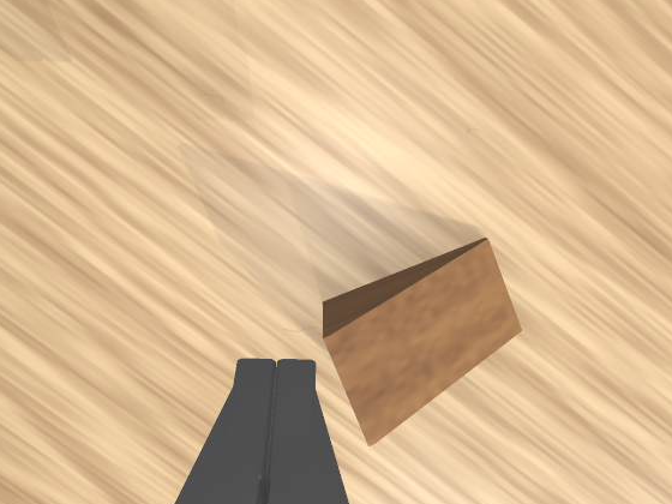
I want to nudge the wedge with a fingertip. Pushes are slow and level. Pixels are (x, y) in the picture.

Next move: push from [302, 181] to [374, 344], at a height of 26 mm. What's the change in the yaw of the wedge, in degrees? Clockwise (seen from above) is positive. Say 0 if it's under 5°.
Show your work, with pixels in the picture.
In the picture, it goes mostly down.
The center of mass is at [403, 336]. Projected to the push's height, it's at [409, 349].
The push's line passes left of the center of mass.
Pushing down, left of the center of mass, turns it counterclockwise.
Answer: -25
